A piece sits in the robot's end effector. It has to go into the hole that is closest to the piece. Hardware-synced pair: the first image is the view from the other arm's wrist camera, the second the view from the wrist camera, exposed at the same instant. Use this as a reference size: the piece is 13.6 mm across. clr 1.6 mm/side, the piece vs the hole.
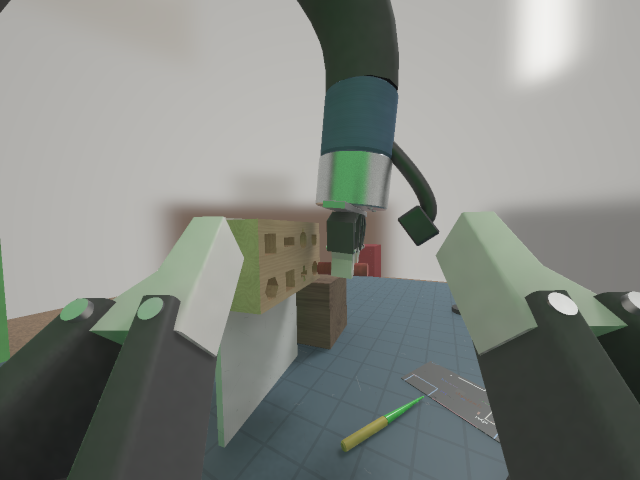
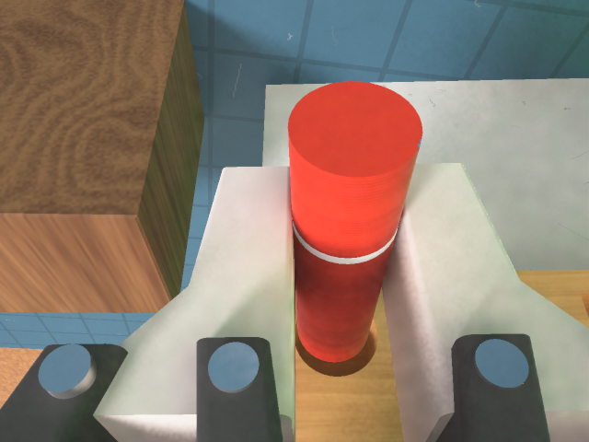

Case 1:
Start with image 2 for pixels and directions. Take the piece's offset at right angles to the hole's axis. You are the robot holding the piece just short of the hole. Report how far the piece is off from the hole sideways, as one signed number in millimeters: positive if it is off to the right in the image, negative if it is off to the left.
-0.7 mm
